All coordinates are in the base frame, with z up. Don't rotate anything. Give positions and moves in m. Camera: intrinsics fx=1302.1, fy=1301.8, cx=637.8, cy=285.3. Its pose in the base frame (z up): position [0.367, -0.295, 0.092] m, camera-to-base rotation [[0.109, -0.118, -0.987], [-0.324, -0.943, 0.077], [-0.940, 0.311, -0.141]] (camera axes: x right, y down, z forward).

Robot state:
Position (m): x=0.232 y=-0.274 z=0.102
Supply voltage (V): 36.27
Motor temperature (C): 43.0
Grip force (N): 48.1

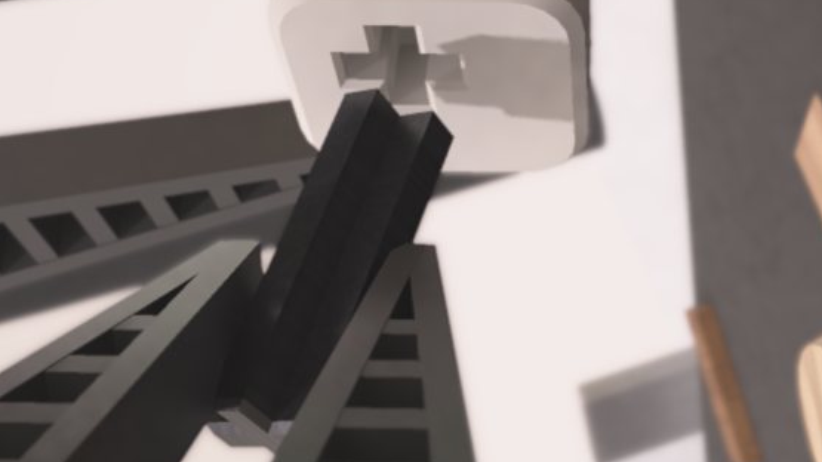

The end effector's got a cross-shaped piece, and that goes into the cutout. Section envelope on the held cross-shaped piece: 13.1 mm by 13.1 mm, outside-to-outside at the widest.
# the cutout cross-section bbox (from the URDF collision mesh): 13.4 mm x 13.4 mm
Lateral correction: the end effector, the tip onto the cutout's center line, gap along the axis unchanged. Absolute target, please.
x=0.232 y=-0.274 z=0.102
